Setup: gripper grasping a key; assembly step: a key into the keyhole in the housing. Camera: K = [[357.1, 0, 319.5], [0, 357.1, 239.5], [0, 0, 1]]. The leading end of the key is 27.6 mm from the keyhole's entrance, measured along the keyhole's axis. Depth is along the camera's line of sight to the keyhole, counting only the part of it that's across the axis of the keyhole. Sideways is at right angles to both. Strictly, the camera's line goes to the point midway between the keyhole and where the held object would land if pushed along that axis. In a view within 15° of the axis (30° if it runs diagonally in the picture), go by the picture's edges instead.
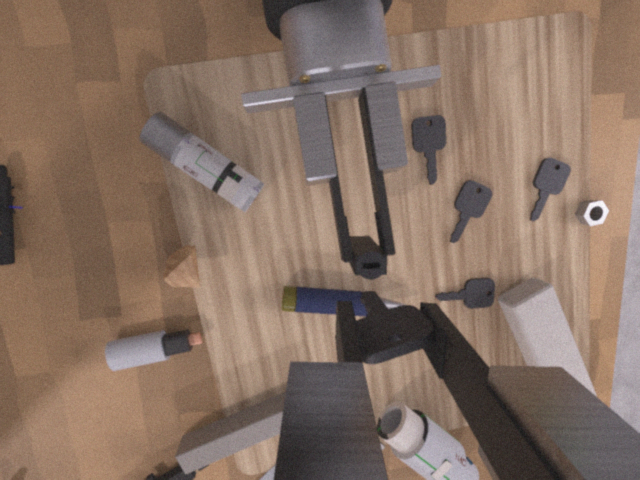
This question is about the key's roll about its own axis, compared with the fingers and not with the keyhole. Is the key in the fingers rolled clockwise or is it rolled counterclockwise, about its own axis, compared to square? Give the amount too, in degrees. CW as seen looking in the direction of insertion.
counterclockwise, 19 deg
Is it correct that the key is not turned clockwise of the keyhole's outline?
Yes
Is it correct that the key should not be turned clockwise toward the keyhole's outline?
No
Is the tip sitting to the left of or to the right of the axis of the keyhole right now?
left
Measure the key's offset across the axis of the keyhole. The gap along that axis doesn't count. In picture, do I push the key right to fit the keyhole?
Yes
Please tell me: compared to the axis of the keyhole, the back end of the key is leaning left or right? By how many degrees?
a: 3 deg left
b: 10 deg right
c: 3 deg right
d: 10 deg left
c
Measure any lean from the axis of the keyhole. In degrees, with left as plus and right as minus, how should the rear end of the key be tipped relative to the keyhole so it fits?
+3°
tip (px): (364, 294)
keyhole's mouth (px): (371, 265)
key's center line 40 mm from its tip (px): (397, 344)
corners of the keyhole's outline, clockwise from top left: (362, 262), (380, 262), (380, 268), (362, 268)
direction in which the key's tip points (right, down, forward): [-0.10, -0.19, 0.98]
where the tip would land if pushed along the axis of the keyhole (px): (354, 272)
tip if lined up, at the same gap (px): (384, 285)
